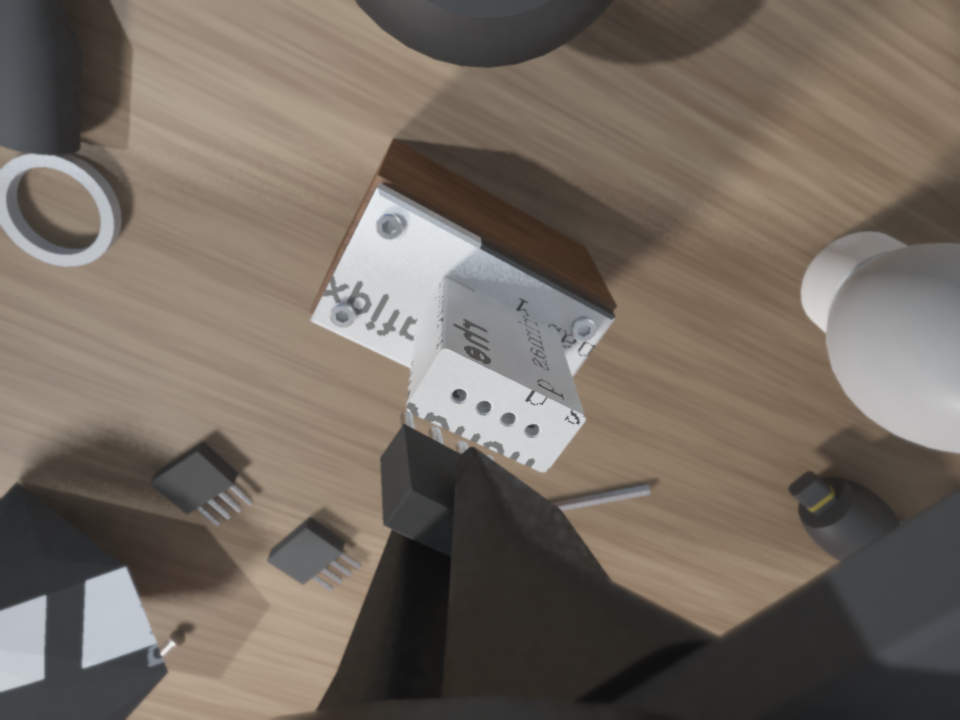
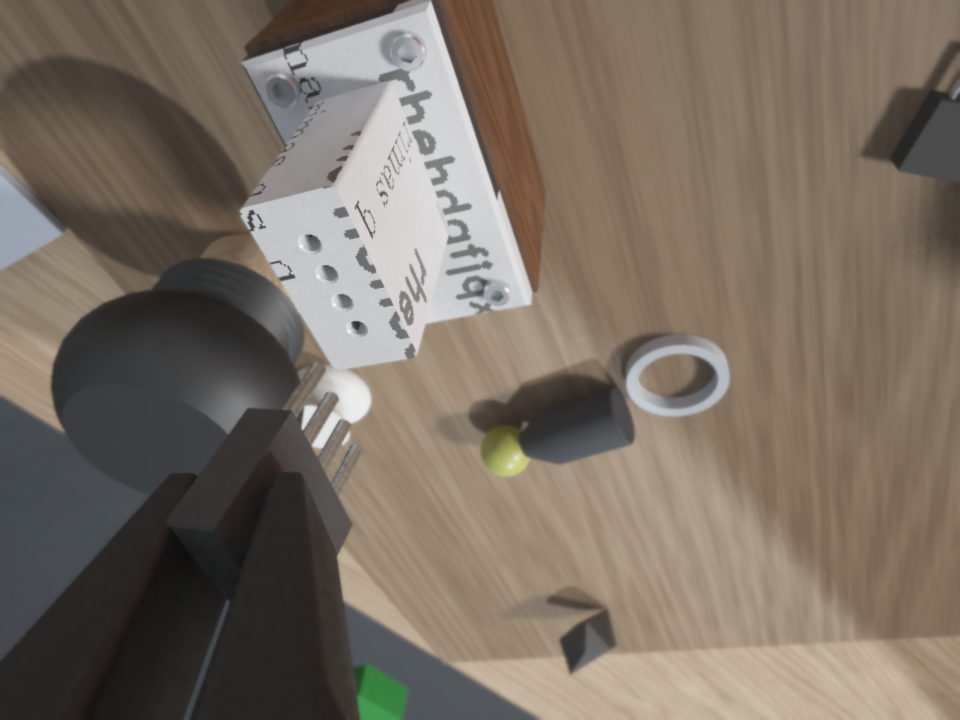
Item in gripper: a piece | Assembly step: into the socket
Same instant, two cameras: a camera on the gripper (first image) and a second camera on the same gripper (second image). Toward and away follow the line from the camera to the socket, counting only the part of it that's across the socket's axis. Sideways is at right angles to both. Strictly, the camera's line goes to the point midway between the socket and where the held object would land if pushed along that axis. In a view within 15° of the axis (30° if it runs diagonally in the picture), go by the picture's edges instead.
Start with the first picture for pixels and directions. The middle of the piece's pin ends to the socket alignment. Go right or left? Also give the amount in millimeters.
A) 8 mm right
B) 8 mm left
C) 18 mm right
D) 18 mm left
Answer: A
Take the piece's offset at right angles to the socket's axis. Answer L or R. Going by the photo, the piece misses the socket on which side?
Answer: L
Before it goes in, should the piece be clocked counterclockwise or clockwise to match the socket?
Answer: counterclockwise
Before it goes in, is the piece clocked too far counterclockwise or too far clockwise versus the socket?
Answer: clockwise
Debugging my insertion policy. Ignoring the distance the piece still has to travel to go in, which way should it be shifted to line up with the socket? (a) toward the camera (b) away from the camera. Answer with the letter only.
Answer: b
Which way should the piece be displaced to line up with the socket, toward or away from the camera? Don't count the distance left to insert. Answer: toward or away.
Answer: away
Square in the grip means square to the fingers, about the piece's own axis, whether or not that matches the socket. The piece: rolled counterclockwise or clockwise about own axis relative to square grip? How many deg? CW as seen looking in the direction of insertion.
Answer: counterclockwise, 6.6°
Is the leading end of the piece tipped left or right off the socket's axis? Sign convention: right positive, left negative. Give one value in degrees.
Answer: -7.1
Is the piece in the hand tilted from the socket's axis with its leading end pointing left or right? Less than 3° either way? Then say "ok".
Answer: left
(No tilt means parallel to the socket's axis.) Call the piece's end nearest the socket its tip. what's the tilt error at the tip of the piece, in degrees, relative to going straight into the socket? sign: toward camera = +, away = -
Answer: -6.1°
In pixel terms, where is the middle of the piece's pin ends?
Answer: (447, 439)
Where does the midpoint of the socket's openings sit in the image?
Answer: (496, 413)
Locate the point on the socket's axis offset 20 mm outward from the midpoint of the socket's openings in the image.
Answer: (504, 484)
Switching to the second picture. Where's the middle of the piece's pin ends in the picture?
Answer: (338, 410)
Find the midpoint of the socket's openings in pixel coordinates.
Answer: (334, 288)
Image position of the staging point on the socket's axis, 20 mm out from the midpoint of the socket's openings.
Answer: (290, 388)
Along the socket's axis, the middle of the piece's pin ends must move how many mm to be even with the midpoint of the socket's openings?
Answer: 15 mm
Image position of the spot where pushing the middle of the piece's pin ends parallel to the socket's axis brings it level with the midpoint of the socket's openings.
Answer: (363, 339)
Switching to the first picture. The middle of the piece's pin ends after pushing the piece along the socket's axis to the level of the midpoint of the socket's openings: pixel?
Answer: (448, 391)
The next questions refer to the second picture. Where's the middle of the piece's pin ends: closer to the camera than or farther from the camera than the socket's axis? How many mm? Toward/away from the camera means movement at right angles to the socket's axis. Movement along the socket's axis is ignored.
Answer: farther, 7 mm
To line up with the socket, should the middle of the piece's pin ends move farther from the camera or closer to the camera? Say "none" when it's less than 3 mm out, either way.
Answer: closer
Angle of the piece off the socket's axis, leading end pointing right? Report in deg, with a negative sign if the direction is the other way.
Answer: 8.6
